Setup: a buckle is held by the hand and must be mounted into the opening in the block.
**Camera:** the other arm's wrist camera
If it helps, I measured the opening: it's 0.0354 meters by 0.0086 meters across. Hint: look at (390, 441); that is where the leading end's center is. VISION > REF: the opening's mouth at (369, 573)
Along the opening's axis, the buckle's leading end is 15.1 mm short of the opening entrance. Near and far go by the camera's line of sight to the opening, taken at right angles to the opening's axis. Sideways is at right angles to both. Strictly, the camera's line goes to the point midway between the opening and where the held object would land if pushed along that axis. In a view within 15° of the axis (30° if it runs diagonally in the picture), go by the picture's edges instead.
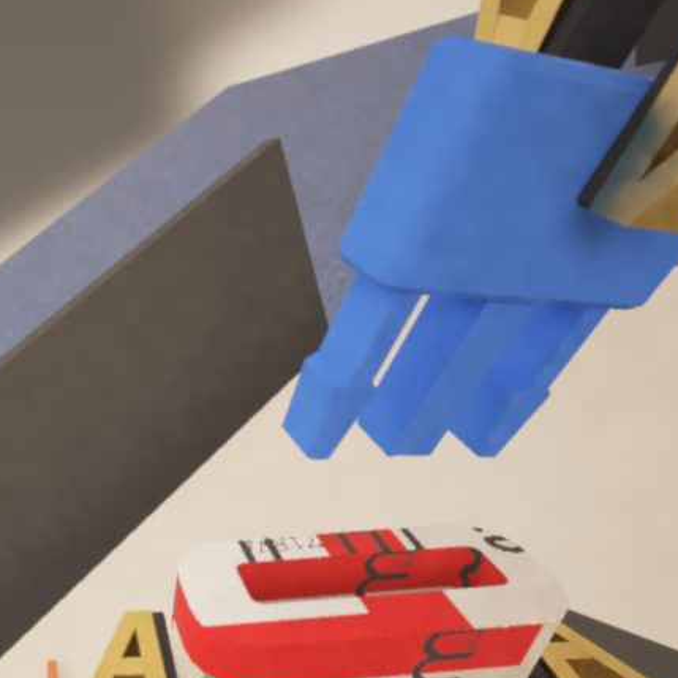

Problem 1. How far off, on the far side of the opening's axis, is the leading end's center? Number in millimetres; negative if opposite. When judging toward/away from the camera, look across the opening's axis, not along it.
10
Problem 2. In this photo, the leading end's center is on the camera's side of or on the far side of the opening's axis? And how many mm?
far side, 10 mm
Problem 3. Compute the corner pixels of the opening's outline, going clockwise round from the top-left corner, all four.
(232, 563), (475, 544), (514, 584), (253, 605)
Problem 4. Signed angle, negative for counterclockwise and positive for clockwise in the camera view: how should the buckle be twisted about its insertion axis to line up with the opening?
9.2°
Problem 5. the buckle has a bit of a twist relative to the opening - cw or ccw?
ccw
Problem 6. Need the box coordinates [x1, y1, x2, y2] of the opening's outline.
[232, 544, 514, 605]
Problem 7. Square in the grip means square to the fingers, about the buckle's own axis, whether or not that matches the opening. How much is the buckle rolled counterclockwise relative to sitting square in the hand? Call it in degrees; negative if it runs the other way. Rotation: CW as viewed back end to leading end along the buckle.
0.0
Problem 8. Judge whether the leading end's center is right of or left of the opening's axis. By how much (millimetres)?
left, 3 mm
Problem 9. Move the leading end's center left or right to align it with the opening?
right
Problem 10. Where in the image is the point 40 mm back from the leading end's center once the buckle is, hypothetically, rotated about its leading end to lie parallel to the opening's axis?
(503, 90)
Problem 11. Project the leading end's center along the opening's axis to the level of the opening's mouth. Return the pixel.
(362, 530)
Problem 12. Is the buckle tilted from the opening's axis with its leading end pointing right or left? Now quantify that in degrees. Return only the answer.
left, 12.7 degrees
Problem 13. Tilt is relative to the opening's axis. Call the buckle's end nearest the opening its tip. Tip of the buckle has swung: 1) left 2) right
1
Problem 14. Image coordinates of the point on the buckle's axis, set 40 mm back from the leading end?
(605, 103)
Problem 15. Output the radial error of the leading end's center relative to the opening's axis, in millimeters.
10 mm
